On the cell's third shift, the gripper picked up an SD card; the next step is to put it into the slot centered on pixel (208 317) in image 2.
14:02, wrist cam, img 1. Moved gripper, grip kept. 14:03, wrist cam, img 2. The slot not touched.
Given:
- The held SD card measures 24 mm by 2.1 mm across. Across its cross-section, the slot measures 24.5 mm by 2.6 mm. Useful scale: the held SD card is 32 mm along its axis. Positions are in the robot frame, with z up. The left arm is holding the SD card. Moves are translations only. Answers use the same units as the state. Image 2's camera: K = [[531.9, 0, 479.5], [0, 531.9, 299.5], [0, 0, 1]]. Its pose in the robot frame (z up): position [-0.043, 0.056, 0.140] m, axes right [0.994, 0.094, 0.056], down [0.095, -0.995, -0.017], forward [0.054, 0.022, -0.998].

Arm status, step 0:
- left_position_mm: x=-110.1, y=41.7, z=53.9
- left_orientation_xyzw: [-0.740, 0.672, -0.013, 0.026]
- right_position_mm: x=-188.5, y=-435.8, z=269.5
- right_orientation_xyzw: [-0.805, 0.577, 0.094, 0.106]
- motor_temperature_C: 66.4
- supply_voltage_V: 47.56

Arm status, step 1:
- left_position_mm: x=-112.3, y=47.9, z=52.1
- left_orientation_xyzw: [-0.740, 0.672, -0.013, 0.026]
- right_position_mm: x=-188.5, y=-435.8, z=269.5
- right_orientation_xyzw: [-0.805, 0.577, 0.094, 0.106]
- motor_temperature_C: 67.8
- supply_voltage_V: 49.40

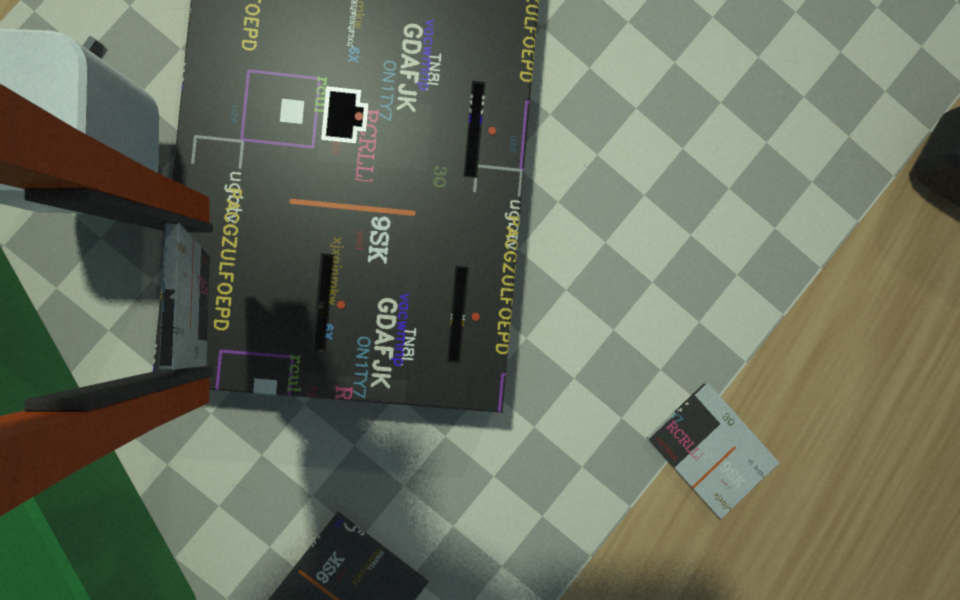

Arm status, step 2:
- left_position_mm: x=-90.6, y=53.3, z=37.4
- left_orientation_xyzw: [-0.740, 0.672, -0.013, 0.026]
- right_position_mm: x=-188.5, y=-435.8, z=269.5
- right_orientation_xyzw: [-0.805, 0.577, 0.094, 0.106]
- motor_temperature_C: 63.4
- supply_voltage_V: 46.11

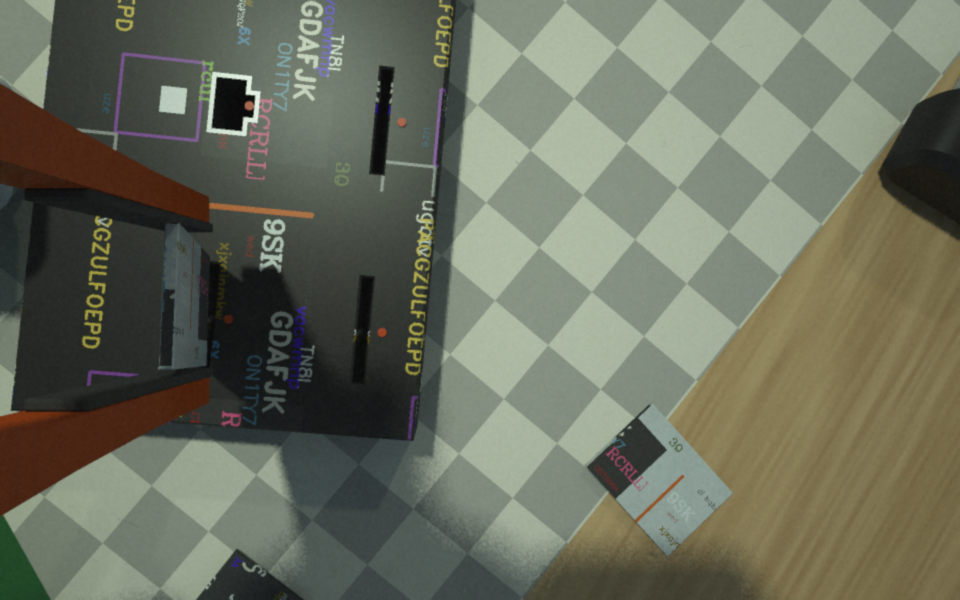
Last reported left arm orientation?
[-0.740, 0.672, -0.013, 0.026]

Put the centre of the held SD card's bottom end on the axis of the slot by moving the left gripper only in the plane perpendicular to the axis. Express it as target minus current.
x=-0.4, y=-1.6, z=0.0

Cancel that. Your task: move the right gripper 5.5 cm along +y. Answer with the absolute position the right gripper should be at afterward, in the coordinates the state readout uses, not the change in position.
x=-188.5, y=-380.8, z=269.5
